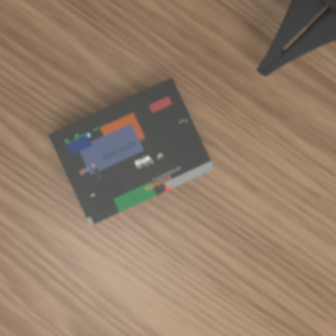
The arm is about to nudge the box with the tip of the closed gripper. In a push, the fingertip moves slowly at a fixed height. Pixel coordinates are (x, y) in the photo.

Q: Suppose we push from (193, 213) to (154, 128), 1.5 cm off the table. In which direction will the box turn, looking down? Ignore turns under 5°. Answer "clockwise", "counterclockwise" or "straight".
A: counterclockwise
